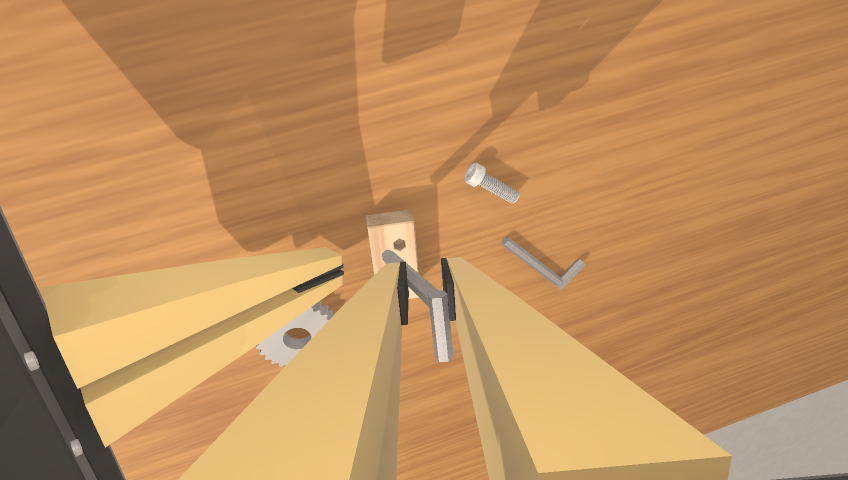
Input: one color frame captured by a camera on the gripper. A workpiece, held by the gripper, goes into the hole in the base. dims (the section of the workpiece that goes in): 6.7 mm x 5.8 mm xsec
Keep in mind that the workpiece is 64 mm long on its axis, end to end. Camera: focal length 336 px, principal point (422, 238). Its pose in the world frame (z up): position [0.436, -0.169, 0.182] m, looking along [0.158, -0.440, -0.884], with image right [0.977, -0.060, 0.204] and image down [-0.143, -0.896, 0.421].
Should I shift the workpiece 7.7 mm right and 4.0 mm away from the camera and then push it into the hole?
No. Tilt the workpiece's rear end 12.6° left and 8.5° away from the camera, pivoting on its tip. Then make that move, and guide it straight in.
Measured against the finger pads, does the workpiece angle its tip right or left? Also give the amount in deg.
20.7° left
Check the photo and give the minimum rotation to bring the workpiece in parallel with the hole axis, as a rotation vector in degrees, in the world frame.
[10, -11, 0]
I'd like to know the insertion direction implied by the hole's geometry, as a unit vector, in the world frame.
[0.00, 0.00, -1.00]
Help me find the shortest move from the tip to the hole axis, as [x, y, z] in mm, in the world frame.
[8.2, -2.8, 0.0]
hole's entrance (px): (400, 245)
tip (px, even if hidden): (387, 255)
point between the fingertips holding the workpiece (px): (424, 275)
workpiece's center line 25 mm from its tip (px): (403, 270)
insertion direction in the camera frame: [-0.20, -0.42, 0.88]
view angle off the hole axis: 27.5°
